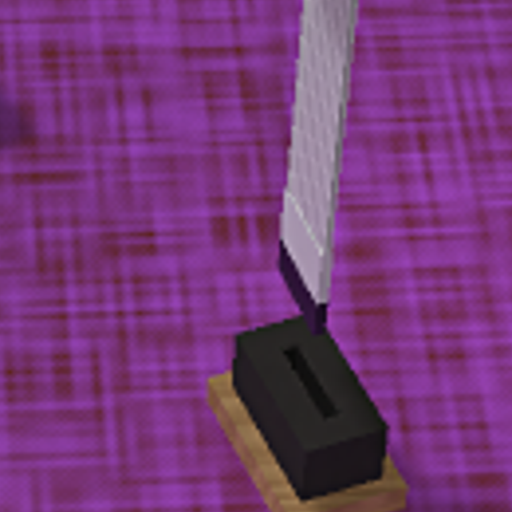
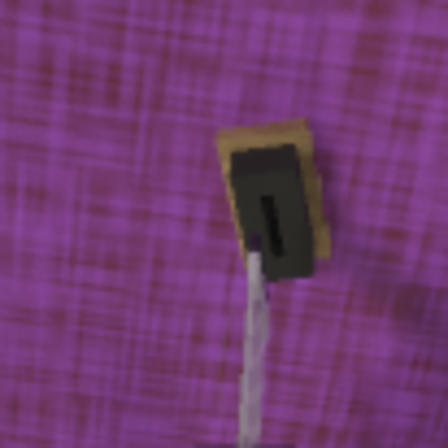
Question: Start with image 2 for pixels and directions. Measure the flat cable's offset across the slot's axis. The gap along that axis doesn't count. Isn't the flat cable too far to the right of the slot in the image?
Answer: No
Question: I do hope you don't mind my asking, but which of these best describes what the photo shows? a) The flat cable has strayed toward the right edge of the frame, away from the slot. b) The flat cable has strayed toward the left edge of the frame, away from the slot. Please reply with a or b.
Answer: b
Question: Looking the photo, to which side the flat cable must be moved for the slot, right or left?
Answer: Right
